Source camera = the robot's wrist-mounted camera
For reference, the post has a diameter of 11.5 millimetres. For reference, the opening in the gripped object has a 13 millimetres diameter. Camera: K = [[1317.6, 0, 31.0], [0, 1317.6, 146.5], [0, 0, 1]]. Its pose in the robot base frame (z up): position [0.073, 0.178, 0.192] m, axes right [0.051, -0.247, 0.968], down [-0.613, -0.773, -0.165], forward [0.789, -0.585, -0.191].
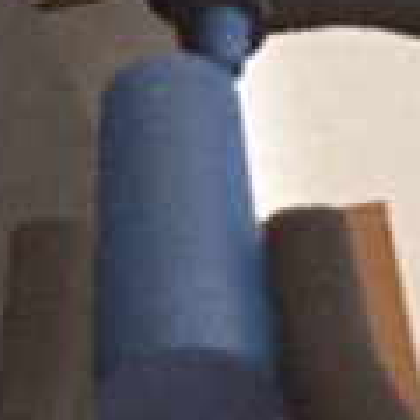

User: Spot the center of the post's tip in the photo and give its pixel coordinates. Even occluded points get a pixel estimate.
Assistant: [229, 71]
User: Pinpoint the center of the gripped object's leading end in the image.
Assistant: [170, 111]
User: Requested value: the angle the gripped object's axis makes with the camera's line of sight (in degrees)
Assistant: 36
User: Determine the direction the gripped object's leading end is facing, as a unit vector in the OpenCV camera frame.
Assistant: [0.05, -0.61, 0.79]
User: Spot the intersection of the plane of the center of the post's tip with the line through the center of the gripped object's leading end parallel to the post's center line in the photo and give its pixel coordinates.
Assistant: [169, 97]
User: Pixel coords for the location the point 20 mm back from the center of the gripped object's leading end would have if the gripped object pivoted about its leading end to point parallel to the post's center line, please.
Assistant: [182, 235]
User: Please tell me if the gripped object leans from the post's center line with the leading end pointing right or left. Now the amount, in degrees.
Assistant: 1° right
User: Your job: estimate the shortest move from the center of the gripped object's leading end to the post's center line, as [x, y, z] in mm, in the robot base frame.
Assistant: [0.2, 2.0, 6.9]
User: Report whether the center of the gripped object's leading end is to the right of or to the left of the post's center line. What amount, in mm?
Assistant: 6.7 mm left
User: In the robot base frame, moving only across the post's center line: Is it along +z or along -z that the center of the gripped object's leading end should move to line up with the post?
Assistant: +z
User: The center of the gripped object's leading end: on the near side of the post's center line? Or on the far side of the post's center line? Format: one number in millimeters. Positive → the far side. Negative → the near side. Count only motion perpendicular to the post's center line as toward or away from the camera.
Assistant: 2.4
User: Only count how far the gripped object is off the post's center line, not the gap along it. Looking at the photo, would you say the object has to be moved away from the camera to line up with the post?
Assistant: No
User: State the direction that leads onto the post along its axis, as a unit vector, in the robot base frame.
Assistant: [1.00, 0.00, -0.03]
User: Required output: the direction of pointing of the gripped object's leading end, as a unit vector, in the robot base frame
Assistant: [1.00, 0.00, 0.00]
